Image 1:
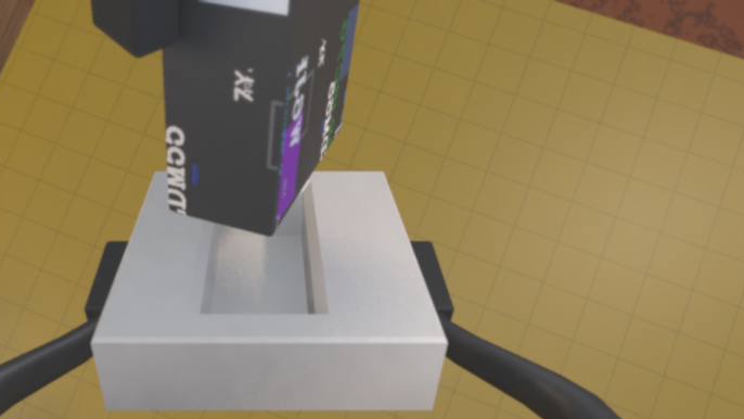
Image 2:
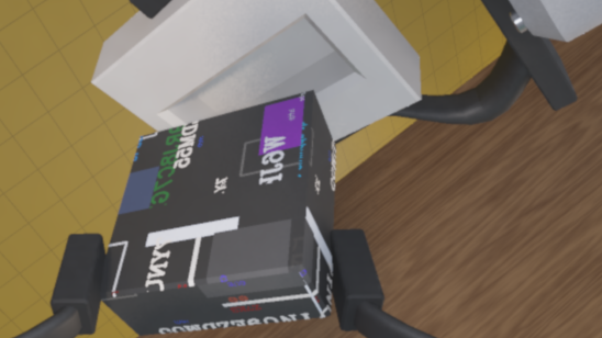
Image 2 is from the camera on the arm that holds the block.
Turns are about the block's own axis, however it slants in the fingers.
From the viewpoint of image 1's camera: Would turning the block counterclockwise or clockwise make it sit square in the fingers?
Clockwise
